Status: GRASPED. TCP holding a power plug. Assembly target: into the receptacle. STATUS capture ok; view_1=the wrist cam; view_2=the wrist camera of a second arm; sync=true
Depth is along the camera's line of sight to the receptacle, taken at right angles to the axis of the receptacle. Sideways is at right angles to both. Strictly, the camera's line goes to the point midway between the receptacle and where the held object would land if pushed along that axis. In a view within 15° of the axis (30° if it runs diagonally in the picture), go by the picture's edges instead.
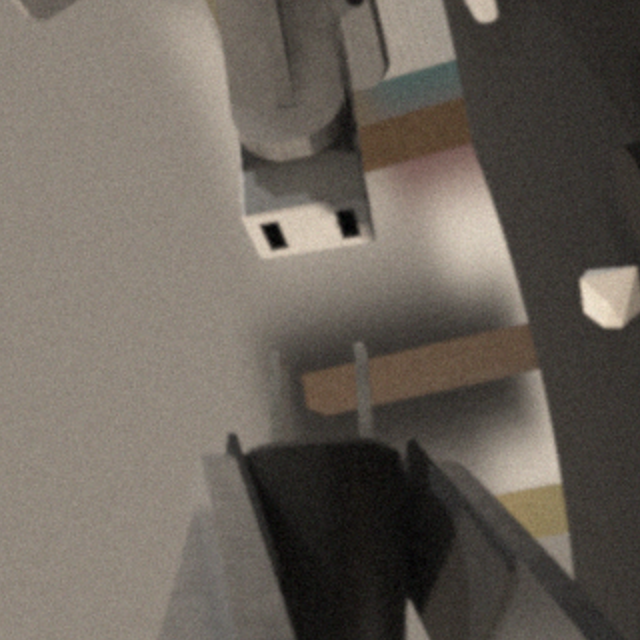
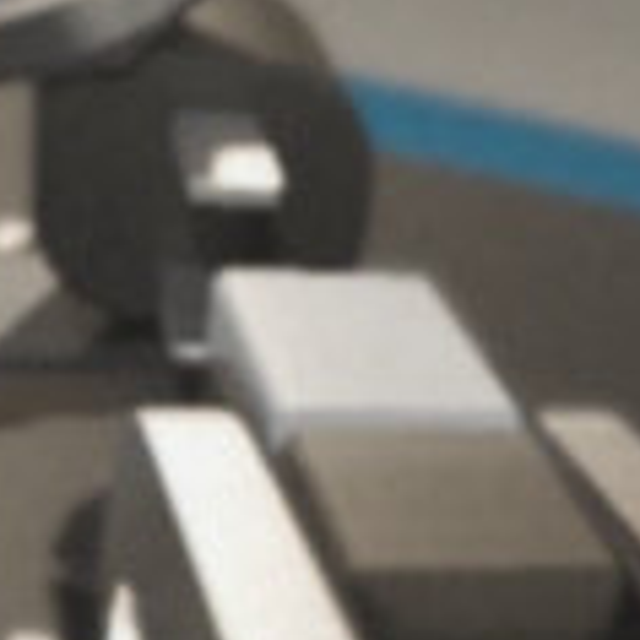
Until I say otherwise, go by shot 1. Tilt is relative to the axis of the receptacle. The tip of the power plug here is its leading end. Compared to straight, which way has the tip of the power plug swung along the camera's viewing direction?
Toward the camera
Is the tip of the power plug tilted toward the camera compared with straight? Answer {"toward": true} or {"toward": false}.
{"toward": true}
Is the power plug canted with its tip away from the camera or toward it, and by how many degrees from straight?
Tip toward the camera, 4.9°
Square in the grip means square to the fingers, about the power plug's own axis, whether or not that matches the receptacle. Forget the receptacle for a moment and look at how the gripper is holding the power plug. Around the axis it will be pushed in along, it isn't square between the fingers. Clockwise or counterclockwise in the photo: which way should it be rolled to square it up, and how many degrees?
clockwise, 26.6 degrees
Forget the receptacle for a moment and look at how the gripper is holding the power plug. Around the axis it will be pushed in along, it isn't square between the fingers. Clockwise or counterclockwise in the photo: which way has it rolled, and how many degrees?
counterclockwise, 26.6 degrees
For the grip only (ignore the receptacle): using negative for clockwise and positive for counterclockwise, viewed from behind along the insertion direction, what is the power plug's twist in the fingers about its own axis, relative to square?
26.6°
